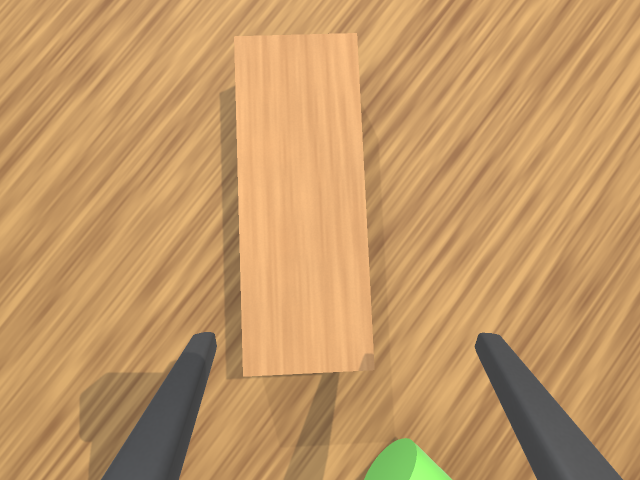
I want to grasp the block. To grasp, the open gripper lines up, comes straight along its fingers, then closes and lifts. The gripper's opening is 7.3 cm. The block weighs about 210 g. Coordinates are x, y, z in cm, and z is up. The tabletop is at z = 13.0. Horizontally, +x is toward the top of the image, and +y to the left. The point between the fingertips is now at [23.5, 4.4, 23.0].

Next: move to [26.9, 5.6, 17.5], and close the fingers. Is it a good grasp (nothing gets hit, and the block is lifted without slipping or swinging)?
No.

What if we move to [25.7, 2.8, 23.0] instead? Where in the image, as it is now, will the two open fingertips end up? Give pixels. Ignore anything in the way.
[272, 259] and [527, 261]

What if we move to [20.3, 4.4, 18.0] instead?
[245, 396] and [425, 396]

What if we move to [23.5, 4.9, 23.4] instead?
[192, 344] and [464, 345]
